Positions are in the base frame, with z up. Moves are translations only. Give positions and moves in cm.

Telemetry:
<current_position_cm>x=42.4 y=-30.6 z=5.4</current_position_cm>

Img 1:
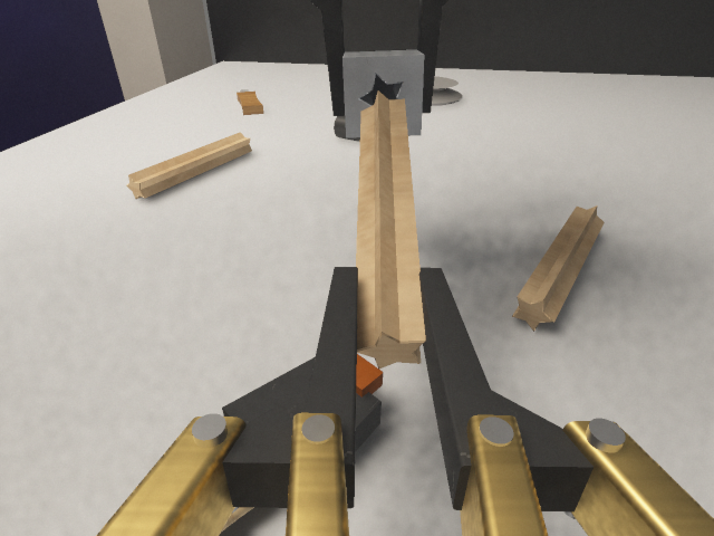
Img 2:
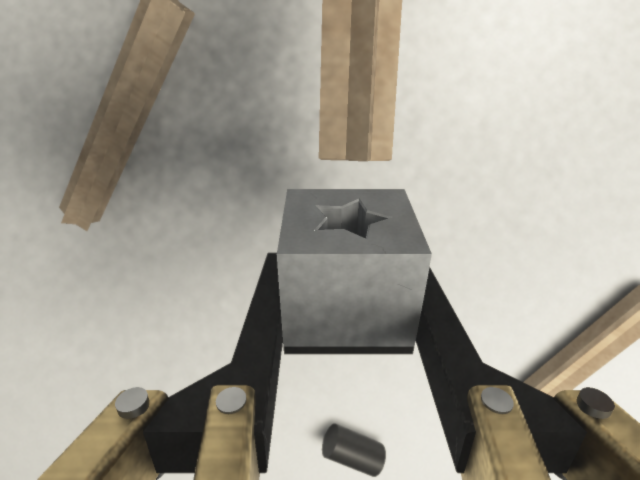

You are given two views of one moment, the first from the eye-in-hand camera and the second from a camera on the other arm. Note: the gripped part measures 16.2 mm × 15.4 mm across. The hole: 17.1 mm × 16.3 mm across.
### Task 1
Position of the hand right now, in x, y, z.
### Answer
x=42.4 y=-30.6 z=5.4
